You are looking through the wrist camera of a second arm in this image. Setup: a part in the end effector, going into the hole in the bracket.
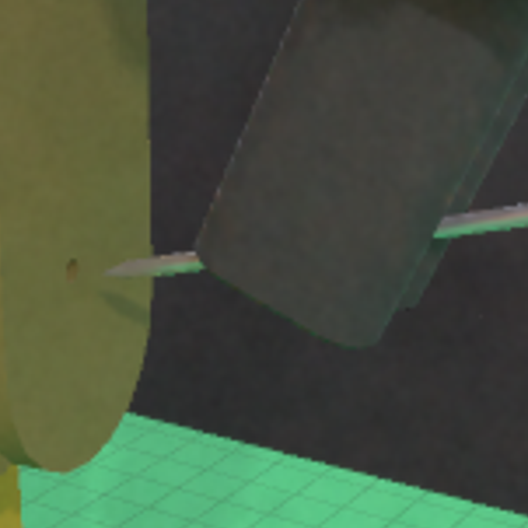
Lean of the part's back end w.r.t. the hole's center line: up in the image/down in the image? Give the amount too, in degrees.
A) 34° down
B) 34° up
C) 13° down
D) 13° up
D

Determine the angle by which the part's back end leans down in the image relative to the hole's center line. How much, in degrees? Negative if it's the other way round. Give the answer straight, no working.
-13

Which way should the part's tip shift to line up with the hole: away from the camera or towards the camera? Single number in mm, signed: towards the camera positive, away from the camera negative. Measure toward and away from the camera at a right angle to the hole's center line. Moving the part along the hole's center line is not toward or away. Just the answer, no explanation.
-0.4

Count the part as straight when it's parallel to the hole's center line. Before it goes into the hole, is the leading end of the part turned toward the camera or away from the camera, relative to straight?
away

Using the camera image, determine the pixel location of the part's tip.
(103, 273)

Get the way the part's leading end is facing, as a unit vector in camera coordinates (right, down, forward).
[-0.83, 0.08, 0.55]

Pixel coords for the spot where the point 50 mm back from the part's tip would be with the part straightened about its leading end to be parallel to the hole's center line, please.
(518, 330)

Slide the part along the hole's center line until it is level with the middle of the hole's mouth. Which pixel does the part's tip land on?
(70, 269)
